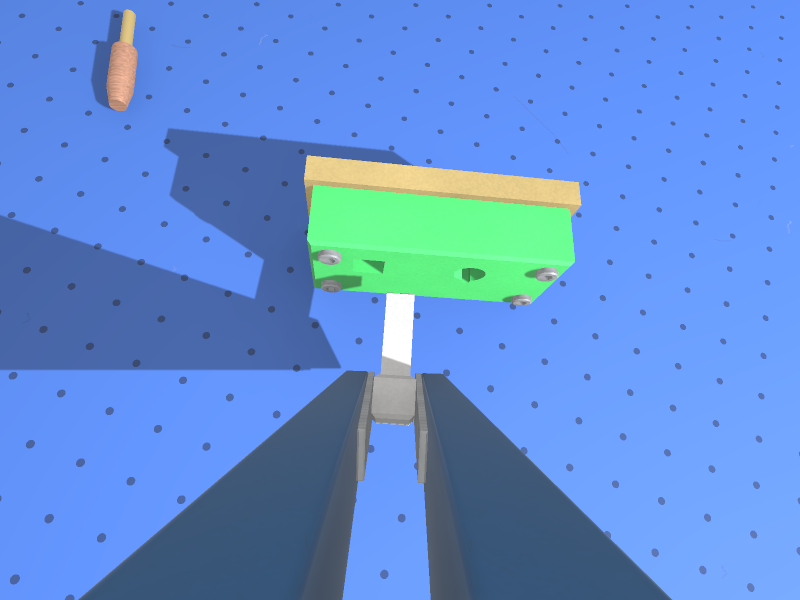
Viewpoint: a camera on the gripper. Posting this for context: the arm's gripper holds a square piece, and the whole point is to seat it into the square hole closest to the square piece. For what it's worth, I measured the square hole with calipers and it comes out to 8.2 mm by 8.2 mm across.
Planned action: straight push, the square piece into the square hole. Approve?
No. Swing the square piece's back end 2° further from the camera, pivoting on its tip. Roll it 5° clockwise, as seen from its back end. Shift the square piece 8.9 mm to the left and 0.6 mm nearer to the camera. Then push it straight in.

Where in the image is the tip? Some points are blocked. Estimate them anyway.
(400, 298)

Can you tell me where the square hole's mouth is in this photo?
(368, 266)

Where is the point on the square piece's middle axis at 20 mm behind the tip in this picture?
(395, 372)

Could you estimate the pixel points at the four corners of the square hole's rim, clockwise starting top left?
(353, 258), (385, 261), (382, 273), (353, 271)

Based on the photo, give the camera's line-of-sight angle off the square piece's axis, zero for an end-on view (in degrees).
67

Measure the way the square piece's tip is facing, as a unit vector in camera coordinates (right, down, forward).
[0.06, -0.92, 0.39]

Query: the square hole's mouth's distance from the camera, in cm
13.2 cm

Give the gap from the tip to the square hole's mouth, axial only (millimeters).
8.4

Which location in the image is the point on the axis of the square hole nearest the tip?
(366, 295)

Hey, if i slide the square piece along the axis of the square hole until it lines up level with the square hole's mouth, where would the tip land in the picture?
(401, 269)
